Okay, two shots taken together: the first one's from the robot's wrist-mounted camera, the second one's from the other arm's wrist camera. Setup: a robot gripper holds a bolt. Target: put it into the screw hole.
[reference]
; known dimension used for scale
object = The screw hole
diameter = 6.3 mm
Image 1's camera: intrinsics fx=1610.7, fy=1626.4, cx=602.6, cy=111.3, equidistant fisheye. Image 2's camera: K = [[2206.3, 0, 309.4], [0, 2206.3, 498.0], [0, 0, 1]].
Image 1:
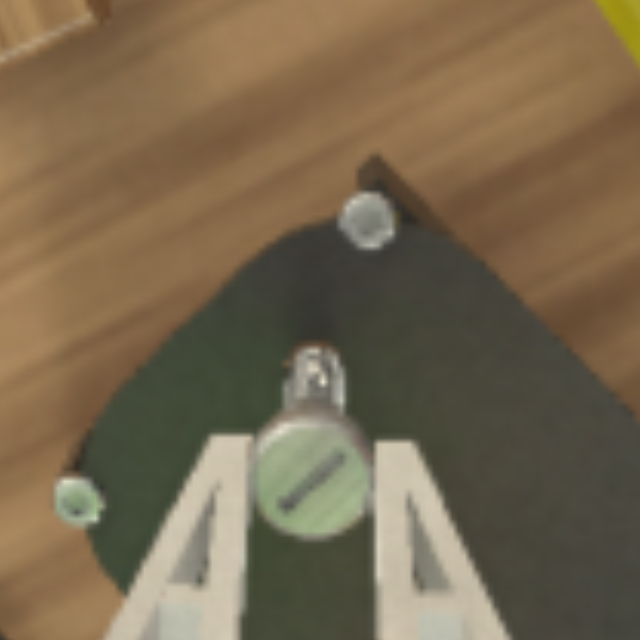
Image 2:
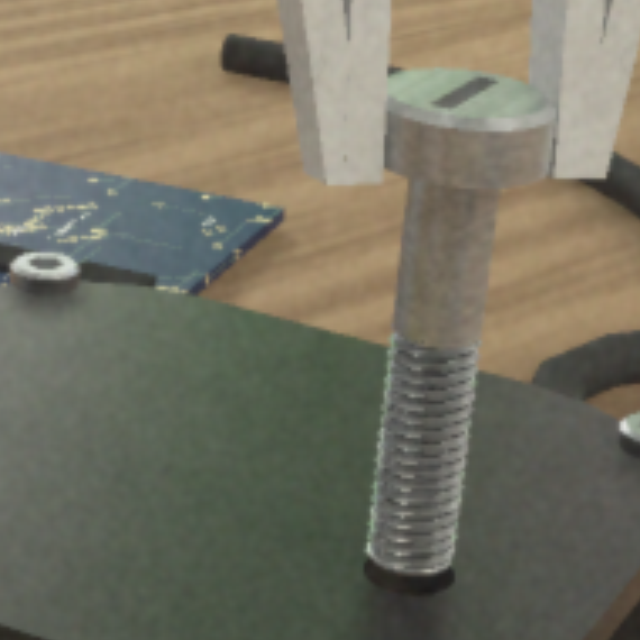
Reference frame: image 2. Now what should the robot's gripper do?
It's lined up and straight, so slide it straight in.
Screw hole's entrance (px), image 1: (314, 368)
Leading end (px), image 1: (315, 371)
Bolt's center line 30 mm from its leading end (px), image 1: (312, 471)
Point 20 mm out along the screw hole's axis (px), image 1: (313, 431)
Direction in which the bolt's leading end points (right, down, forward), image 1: [-0.16, -0.15, 0.98]
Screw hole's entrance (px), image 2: (409, 572)
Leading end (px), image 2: (409, 556)
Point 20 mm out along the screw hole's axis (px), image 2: (440, 299)
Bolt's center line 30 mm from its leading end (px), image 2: (460, 130)
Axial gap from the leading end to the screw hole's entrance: 1 mm
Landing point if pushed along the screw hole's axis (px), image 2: (407, 572)
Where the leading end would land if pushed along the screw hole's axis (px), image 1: (316, 368)
